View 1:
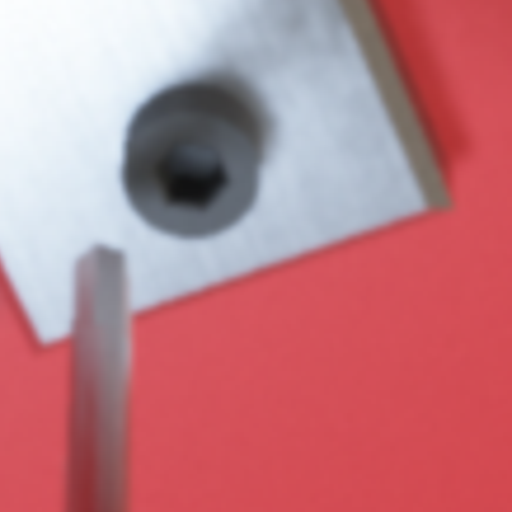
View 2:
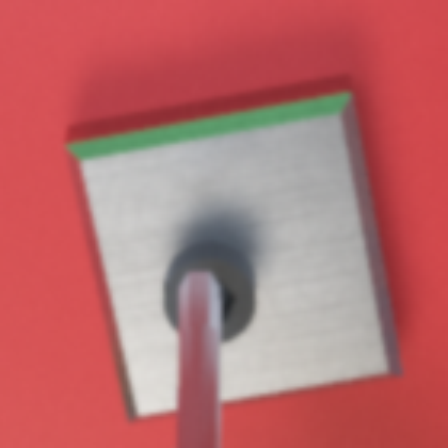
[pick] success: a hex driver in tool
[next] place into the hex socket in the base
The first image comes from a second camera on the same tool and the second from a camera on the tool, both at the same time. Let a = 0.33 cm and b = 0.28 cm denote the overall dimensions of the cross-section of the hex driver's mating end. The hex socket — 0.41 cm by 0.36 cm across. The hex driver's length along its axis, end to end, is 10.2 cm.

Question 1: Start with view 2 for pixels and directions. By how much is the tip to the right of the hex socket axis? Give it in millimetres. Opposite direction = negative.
-0.9
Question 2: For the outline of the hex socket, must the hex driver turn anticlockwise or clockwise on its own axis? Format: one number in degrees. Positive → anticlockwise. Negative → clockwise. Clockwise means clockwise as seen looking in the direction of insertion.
11.3
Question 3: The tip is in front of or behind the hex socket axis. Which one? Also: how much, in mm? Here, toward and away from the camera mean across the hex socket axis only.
in front, 4.7 mm
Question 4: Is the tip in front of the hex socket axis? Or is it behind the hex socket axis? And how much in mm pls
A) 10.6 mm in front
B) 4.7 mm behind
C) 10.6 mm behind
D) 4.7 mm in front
D
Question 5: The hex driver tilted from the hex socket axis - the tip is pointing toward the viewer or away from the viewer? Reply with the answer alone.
toward
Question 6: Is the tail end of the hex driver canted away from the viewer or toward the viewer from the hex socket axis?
away
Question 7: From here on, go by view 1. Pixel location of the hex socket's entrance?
(190, 176)
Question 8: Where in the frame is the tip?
(102, 266)
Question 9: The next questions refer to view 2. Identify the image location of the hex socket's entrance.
(209, 302)
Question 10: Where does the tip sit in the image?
(199, 286)
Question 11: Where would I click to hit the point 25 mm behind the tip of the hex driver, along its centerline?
(198, 437)
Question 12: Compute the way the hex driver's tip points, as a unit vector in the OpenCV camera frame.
[0.01, -0.40, 0.92]
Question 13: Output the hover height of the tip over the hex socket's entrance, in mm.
7.9 mm
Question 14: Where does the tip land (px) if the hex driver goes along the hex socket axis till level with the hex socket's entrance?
(200, 250)
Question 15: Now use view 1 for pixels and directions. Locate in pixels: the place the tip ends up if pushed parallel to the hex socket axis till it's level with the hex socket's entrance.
(111, 202)
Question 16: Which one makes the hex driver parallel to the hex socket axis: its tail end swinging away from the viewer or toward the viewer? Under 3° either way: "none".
none
